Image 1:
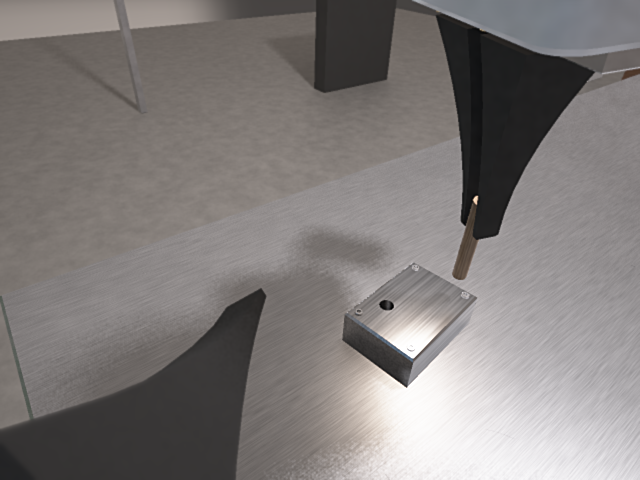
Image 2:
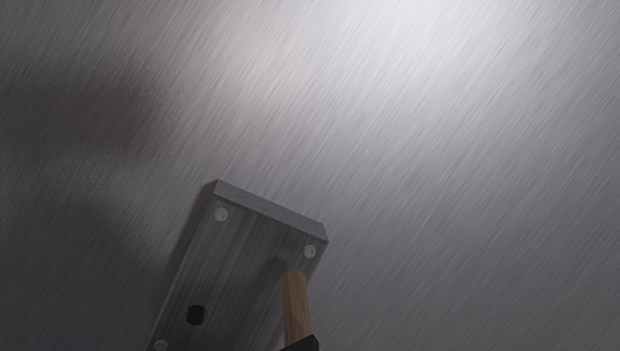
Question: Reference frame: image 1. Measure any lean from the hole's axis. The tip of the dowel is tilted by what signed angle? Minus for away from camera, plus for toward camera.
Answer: -11°

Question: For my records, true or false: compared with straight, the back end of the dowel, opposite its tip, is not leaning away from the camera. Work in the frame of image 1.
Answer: True

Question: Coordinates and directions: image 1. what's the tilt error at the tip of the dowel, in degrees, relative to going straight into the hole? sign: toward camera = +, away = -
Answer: -11°

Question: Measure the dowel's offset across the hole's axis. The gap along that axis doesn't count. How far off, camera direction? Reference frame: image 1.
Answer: 21 mm too far from the camera.

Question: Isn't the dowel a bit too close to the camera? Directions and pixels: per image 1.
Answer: No

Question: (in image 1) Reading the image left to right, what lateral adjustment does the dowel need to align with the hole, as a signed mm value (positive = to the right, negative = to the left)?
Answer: -34 mm
